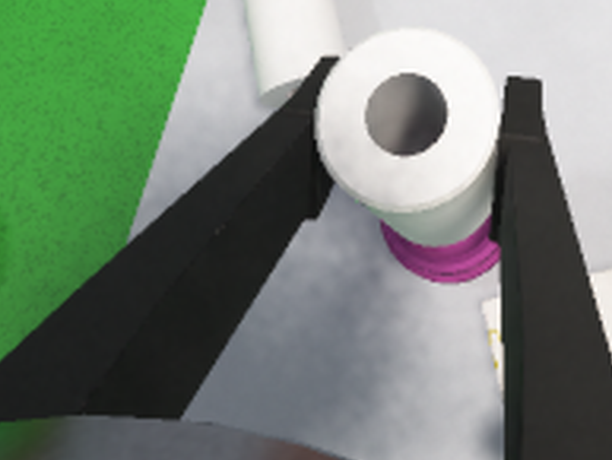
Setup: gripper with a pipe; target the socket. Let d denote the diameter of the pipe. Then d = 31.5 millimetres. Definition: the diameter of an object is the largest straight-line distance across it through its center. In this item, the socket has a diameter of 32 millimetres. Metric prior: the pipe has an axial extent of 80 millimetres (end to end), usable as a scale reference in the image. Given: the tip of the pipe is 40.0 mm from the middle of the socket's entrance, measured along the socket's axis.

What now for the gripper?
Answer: It's lined up and straight, so guide it straight in.
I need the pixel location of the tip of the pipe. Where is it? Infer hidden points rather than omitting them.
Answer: (437, 181)
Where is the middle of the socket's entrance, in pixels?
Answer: (445, 200)
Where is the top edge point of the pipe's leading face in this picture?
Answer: (439, 120)
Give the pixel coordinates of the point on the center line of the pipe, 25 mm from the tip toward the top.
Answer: (430, 165)
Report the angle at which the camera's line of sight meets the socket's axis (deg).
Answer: 7.5
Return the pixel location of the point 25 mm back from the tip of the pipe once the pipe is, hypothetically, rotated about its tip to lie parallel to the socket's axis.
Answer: (430, 165)
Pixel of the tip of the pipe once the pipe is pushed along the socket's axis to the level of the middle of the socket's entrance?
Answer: (445, 200)
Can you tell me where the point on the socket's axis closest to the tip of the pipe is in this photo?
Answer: (437, 181)
